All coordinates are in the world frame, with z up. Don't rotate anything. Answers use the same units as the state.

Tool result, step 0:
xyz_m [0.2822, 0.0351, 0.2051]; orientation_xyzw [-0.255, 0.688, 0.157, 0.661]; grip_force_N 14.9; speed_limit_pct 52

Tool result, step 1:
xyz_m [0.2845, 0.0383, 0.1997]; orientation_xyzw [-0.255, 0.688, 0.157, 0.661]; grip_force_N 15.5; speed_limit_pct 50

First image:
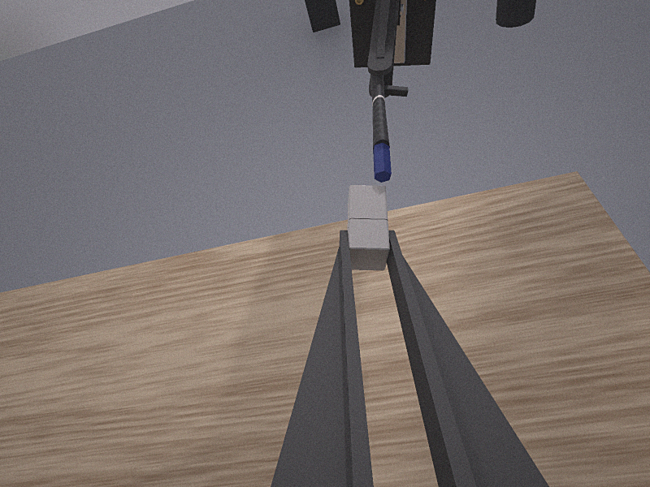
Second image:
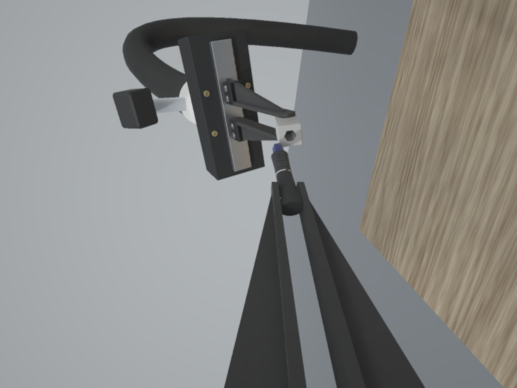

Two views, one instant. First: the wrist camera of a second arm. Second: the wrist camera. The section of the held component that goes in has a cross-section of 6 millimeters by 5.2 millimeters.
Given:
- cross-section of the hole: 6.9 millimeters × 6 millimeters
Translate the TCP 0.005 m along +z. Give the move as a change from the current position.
[0.0000, 0.0000, 0.0050]
